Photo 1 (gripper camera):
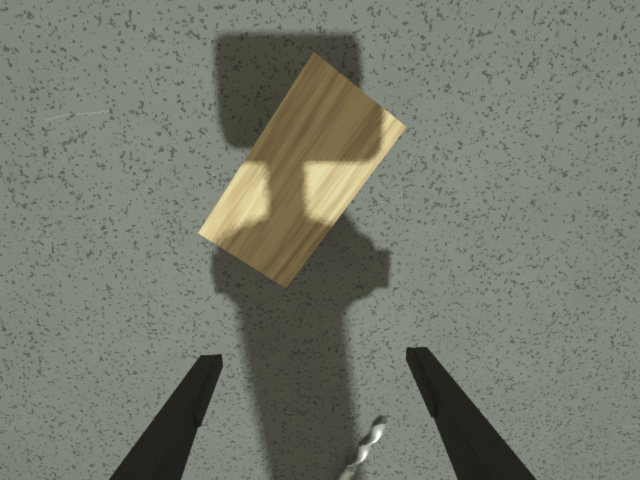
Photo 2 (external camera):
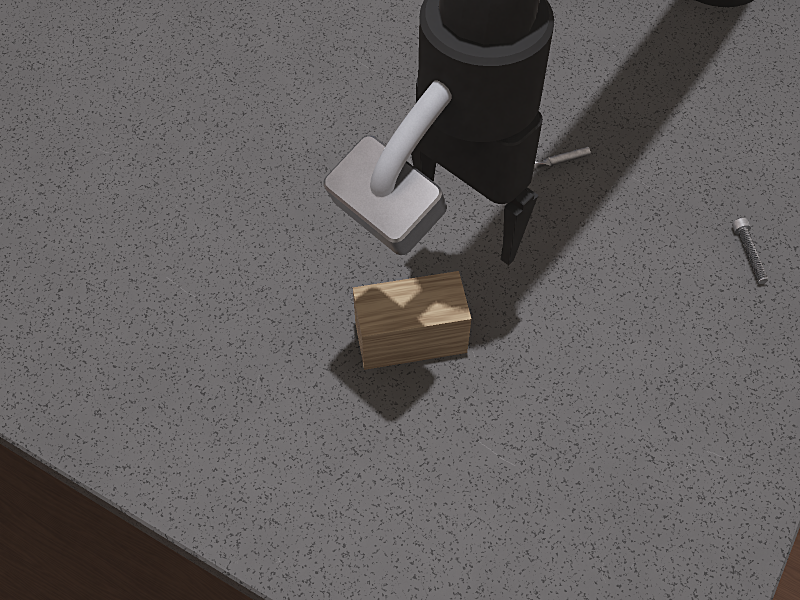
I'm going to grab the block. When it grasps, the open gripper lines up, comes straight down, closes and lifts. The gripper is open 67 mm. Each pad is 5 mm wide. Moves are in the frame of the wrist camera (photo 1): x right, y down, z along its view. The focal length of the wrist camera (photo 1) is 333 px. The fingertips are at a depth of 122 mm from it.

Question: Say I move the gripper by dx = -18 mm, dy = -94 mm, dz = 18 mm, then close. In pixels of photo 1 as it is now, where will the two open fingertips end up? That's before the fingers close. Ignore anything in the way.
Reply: (193, 119) and (353, 116)

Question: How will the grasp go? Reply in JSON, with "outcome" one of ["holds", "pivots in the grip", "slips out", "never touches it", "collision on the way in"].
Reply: {"outcome": "collision on the way in"}

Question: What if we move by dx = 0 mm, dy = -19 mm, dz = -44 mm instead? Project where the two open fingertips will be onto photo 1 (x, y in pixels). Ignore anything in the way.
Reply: (167, 346) and (453, 335)

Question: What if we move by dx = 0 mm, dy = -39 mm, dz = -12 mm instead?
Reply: (212, 252) and (414, 247)

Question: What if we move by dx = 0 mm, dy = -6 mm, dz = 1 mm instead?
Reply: (223, 342) and (405, 336)

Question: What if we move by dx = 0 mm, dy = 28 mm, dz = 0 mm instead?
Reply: (222, 435) and (405, 427)

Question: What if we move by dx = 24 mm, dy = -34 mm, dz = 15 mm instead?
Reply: (291, 264) and (452, 259)

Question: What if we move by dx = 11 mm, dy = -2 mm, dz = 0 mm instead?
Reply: (253, 353) and (435, 346)
